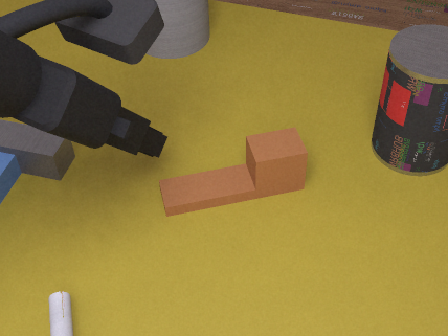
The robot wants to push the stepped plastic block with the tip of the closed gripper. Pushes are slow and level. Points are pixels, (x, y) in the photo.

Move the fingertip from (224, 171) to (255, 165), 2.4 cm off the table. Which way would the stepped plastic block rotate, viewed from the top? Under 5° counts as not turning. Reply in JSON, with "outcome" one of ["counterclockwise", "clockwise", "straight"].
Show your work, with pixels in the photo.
In the photo, it goes mostly right.
The center of mass is at (253, 171). Projected to the push's height, it's at (253, 166).
The push's line passes through the center of mass.
Pushing right, through the center of mass, slides it with almost no turn.
Answer: {"outcome": "straight"}
